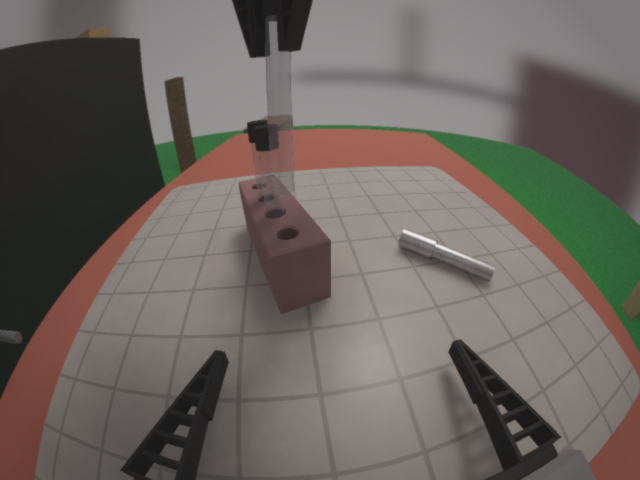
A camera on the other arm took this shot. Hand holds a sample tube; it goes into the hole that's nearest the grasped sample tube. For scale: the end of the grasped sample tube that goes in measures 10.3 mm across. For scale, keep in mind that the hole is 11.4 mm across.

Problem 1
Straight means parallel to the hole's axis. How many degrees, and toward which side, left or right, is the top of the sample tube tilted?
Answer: 2 degrees, right
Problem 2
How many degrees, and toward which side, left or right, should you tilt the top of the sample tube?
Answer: 2 degrees, left
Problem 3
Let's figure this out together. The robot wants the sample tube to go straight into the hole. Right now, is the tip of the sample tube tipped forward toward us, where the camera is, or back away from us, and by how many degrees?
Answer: Forward toward us, 2 degrees.
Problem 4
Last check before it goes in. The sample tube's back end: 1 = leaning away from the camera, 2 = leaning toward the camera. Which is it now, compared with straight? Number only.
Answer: 1
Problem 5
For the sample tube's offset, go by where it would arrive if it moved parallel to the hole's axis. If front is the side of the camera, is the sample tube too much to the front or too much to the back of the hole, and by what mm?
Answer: Too much to the back, 1.5 mm.
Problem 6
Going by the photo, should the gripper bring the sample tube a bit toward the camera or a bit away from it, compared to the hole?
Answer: A bit toward the camera, 1.5 mm.
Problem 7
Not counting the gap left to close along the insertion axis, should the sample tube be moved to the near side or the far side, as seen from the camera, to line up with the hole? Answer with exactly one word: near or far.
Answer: near
